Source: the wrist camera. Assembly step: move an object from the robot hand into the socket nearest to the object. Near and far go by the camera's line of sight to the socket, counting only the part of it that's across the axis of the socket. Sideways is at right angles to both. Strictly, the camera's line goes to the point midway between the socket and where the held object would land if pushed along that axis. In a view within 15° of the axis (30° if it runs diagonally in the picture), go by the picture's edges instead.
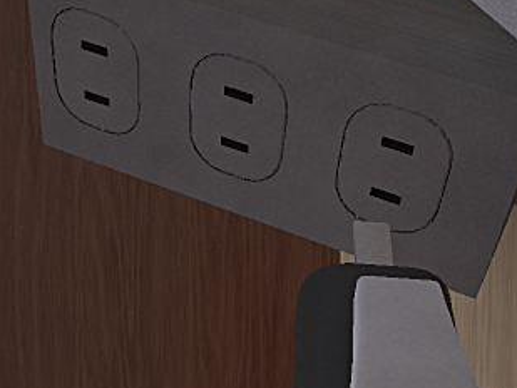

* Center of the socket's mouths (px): (391, 171)
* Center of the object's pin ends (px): (365, 251)
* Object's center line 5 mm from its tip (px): (366, 268)
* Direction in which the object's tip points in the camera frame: [0.03, -0.68, 0.73]
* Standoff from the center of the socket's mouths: 29.7 mm
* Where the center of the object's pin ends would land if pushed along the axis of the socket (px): (412, 175)
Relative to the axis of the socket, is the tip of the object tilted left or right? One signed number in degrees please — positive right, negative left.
-22
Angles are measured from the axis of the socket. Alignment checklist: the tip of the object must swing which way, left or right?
right
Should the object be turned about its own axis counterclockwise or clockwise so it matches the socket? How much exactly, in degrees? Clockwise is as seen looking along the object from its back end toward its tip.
2° clockwise
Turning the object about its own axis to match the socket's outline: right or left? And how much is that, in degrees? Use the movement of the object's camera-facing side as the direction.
2° right
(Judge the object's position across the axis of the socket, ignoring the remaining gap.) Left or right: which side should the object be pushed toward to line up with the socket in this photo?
left
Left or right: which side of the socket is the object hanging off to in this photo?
right
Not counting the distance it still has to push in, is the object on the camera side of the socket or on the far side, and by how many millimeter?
On the camera side, 2.0 mm.
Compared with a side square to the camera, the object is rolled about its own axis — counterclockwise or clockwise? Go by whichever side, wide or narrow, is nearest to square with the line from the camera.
Clockwise
